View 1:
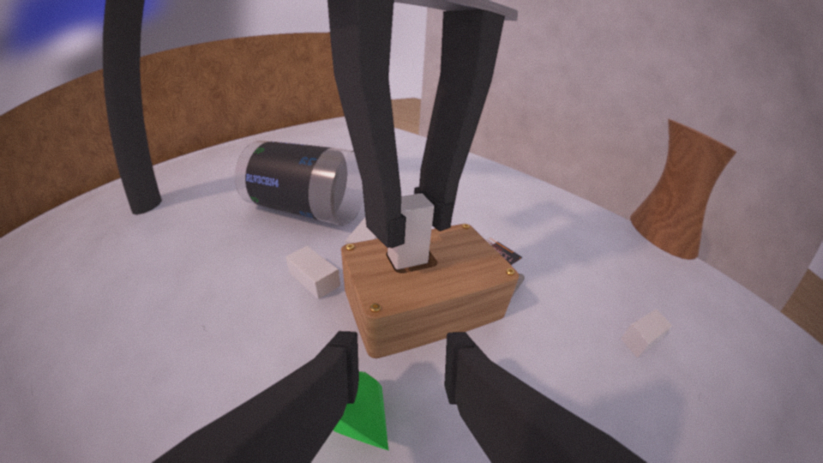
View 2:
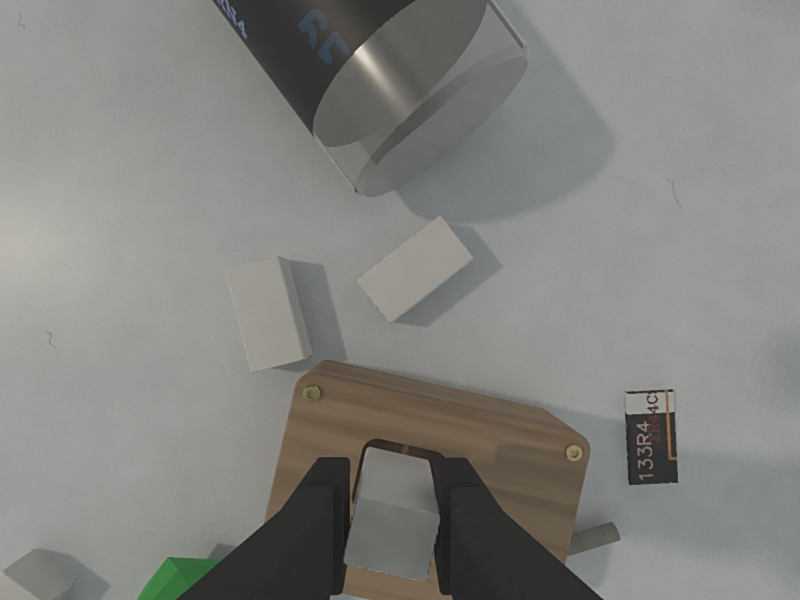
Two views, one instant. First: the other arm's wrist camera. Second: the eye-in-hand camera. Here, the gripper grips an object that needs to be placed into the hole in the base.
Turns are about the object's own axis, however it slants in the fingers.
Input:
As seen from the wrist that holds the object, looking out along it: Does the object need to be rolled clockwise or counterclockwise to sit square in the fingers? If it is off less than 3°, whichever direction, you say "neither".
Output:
counterclockwise
